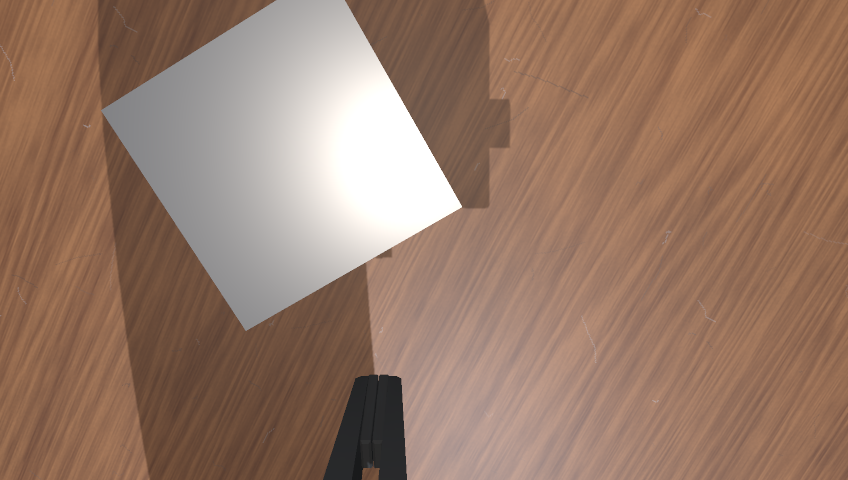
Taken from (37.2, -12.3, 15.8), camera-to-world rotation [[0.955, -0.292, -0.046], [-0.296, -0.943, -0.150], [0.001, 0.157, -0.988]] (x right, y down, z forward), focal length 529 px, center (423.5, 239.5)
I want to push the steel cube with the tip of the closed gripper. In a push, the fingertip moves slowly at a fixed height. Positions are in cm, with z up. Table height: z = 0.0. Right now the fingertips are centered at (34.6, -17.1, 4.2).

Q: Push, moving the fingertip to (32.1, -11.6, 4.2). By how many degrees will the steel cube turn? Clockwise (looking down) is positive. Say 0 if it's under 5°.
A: 45

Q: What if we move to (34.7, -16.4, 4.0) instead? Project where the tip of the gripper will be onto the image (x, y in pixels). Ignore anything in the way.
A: (372, 354)
